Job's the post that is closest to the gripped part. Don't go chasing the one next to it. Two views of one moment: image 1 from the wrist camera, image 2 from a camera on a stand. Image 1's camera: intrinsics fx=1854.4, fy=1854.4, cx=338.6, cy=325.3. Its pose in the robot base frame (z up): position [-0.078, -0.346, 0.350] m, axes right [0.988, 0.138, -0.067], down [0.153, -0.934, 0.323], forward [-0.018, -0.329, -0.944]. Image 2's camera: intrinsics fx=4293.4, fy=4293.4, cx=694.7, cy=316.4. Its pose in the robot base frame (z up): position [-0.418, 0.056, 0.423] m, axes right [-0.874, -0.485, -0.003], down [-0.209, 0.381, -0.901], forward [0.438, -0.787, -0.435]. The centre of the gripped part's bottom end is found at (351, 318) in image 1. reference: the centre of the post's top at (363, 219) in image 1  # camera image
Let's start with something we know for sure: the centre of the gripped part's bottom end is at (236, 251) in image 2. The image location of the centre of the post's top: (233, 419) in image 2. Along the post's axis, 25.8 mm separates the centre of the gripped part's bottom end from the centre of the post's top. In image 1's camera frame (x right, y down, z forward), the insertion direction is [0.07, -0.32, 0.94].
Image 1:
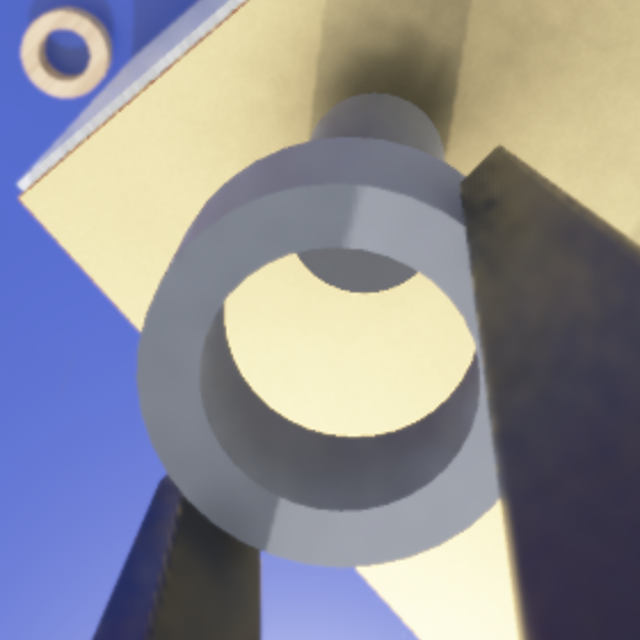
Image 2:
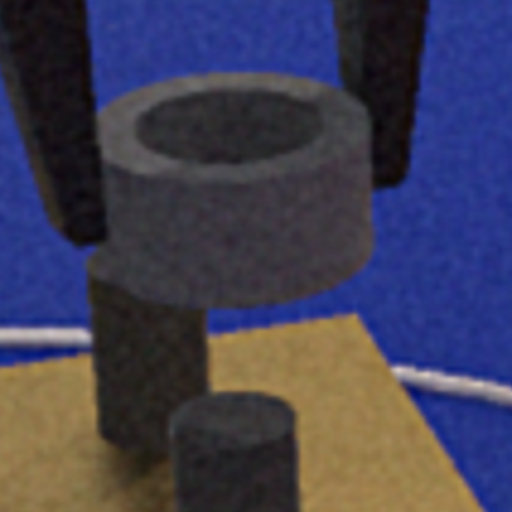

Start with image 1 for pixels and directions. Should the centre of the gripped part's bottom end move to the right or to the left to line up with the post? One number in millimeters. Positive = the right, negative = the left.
-0.8
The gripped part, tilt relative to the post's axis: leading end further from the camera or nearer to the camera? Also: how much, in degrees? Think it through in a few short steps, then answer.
If it were straight, the gripped part would be seen about 19° from end-on
It's seen about 19° from end-on
Its rear end leans 19 - 19 = 0°
Answer: 0°
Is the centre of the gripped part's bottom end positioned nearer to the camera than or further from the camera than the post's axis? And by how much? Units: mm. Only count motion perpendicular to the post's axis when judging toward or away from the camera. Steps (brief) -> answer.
Image 1: leading end at (351, 318), post at (363, 219)
Image 2: leading end at (236, 251), post at (233, 419)
Let g be the gap along the axis, d the offset away from image 1's camera, and s the offset to the right in image 1
s ≈ 0.8 mm
In image 1 it looks 10.8 mm out along the axis: 0.27 g + 0.96 d - 0.01 s = 10.8
In image 2 it looks 24.6 mm out along the axis: 0.89 g + 0.35 d + 0.28 s = 24.6
Solving: g = 25.8 mm, d = 4.0 mm
Answer: further, 4.0 mm
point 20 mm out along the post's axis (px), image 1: (353, 267)
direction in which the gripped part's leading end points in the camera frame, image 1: [0.07, -0.32, 0.94]
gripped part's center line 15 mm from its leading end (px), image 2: (230, 157)
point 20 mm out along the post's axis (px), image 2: (226, 297)
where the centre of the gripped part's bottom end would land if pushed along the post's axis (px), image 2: (244, 407)
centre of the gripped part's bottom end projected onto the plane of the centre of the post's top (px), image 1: (364, 250)
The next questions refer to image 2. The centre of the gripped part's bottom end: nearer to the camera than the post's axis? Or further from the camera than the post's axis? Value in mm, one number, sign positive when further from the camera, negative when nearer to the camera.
3.6
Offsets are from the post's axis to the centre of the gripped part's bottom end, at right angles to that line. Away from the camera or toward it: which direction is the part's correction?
Toward the camera.
